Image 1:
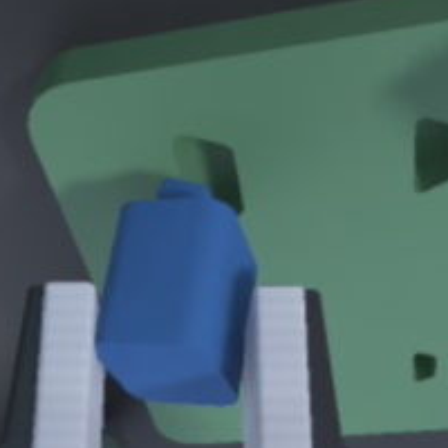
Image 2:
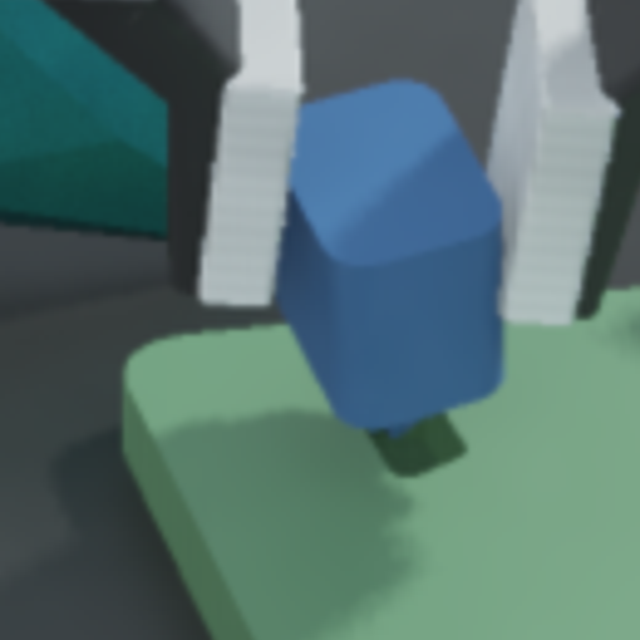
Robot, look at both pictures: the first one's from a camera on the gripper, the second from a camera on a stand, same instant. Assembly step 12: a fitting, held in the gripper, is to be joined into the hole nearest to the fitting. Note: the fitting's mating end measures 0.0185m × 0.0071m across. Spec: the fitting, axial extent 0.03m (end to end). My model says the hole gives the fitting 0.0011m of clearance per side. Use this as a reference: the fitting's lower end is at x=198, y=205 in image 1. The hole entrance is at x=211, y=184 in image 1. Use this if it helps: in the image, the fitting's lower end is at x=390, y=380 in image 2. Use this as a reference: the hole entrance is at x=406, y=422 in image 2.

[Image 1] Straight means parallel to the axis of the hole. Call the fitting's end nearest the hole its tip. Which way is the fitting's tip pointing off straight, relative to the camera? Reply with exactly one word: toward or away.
toward
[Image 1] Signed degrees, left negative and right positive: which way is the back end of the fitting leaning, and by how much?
-6°
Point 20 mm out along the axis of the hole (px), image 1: x=205, y=273
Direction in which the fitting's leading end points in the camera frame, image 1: [0.17, -0.94, 0.31]
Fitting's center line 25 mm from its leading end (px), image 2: x=384, y=207
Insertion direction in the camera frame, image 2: [0.01, 0.91, 0.41]
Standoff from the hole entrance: 5.1 mm
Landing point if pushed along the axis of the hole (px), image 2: x=388, y=422
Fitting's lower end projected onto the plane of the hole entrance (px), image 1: x=199, y=184
